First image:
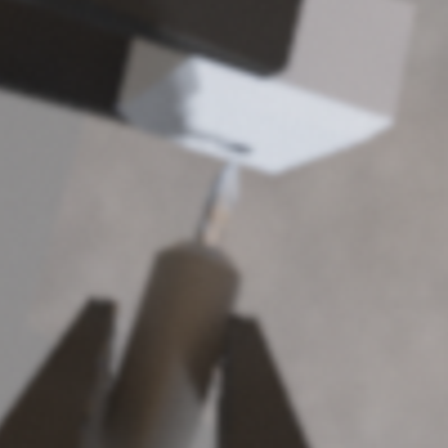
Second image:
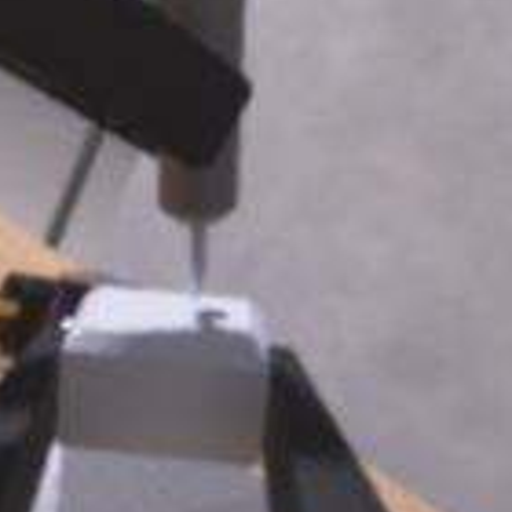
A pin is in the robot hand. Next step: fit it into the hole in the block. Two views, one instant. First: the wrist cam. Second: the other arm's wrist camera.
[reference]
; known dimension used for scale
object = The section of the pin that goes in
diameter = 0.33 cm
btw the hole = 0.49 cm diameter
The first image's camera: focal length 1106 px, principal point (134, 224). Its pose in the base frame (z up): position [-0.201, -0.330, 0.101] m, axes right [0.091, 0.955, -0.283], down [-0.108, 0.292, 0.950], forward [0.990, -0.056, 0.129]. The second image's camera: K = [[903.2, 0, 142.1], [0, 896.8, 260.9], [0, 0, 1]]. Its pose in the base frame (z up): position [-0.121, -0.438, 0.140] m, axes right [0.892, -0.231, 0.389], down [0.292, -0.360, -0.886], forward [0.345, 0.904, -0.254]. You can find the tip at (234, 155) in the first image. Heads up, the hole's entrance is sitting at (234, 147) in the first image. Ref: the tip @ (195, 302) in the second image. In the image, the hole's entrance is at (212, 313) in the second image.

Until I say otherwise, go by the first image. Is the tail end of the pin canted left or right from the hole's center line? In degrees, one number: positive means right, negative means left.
-5
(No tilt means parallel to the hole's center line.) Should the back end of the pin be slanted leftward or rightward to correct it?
It should be slanted rightward.
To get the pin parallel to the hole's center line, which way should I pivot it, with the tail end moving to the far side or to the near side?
far side
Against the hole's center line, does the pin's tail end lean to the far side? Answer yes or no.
no
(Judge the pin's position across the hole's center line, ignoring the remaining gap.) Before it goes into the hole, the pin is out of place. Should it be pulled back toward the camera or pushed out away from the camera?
Pushed out
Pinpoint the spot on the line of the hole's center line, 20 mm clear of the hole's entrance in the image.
(201, 308)
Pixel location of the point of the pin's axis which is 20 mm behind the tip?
(185, 312)
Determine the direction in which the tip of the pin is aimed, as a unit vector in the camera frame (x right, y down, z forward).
[0.31, -0.91, 0.28]
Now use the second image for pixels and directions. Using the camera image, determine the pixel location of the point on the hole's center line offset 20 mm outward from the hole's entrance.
(226, 173)
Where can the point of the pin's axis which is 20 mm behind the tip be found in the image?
(198, 164)
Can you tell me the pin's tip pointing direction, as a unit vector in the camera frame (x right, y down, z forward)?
[0.00, 0.92, 0.38]
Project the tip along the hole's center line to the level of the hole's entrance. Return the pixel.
(194, 313)
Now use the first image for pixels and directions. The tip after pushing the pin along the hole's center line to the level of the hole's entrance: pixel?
(237, 142)
